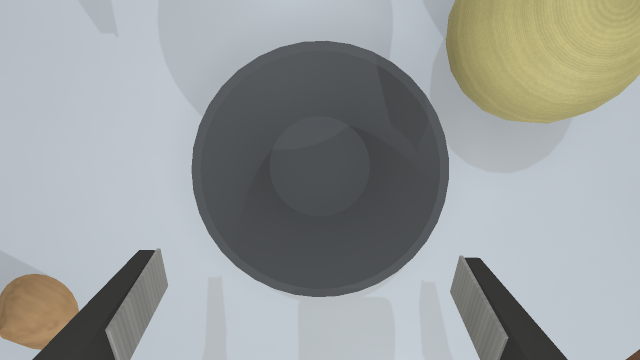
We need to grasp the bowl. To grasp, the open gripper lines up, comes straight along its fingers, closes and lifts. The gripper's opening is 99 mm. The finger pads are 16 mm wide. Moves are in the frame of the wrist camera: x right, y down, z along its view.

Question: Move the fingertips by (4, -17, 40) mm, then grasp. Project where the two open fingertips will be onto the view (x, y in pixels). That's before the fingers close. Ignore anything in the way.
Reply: (212, 209) and (431, 214)

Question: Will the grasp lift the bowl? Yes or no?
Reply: Yes

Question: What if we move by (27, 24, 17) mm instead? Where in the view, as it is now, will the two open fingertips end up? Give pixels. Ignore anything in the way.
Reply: (253, 318) and (507, 323)

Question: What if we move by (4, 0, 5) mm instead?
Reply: (182, 263) and (460, 269)
